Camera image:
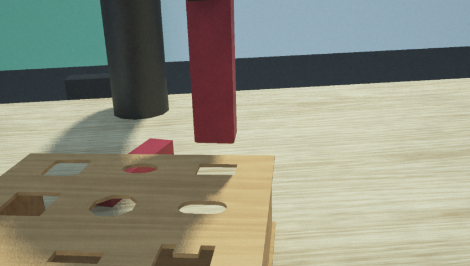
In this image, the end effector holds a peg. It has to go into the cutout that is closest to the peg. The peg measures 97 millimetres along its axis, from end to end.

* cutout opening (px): x=216, y=169
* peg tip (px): x=216, y=138
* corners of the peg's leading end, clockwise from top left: x=200, y=133, x=234, y=134, x=232, y=143, x=197, y=142
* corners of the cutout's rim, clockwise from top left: x=199, y=163, x=237, y=164, x=234, y=175, x=194, y=174
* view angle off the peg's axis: 65°
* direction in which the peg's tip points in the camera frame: [0.02, 0.91, 0.42]
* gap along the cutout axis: 18 mm
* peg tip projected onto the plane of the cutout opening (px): x=217, y=168
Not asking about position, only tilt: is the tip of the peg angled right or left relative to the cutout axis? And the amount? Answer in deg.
1° left
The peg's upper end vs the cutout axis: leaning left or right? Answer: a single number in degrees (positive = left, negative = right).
-1
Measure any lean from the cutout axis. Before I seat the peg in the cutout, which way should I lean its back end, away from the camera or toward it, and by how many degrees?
Away from the camera, by 5 degrees.
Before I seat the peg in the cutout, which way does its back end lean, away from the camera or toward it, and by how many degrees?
Toward the camera, by 5 degrees.
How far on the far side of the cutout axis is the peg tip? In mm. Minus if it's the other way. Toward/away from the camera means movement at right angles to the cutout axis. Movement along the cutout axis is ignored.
1
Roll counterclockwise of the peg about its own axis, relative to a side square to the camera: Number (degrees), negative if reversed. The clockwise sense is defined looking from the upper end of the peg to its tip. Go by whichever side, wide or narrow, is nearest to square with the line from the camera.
-9
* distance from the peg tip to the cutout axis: 2 mm
